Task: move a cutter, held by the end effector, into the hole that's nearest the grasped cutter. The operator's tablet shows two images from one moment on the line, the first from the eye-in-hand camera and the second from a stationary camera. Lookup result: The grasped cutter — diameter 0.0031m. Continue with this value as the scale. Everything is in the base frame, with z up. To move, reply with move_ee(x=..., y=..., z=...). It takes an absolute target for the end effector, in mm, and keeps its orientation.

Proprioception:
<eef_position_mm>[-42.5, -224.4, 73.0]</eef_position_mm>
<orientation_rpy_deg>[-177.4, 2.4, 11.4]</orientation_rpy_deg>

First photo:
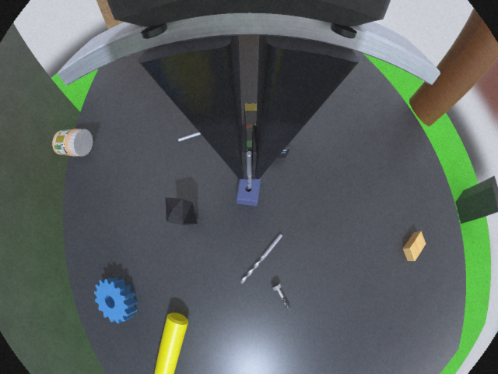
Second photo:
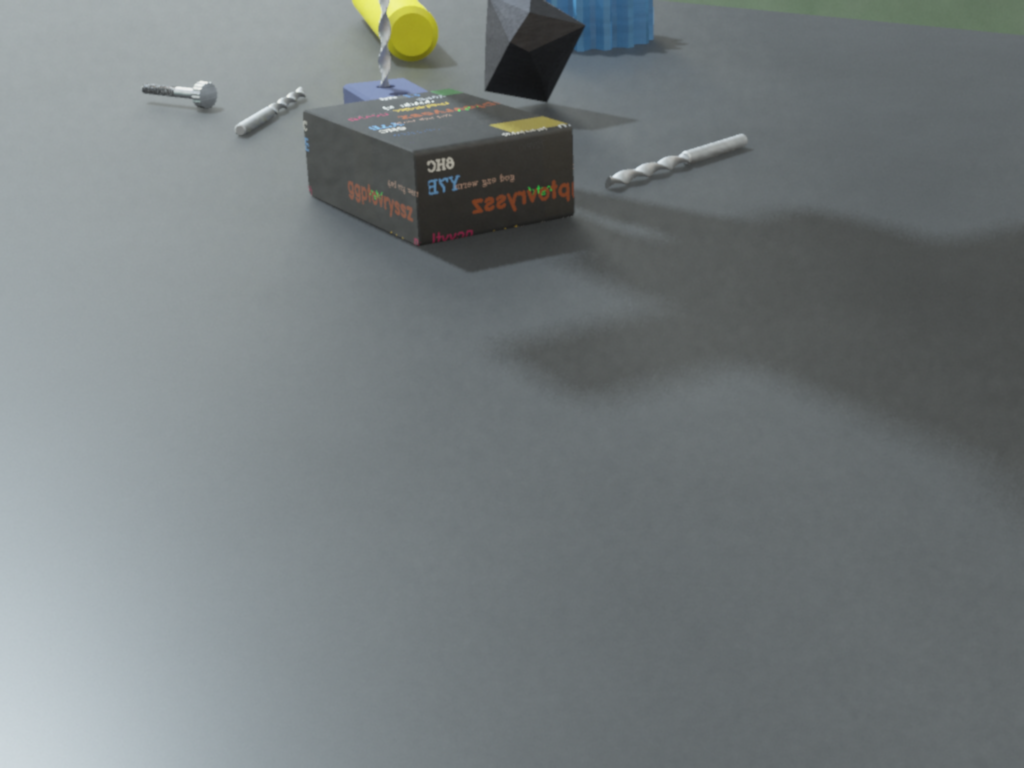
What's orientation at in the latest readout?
[-177.4, 2.4, 11.4]

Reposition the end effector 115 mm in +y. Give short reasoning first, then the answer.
Now at [-42.5, -224.4, 73.0]
Move by [0.0, 115.0, 0.0]
x: -42.5 + 0.0 = -42.5
y: -224.4 + 115.0 = -109.4
z: 73.0 + 0.0 = 73.0
Answer: move_ee(x=-42.5, y=-109.4, z=73.0)
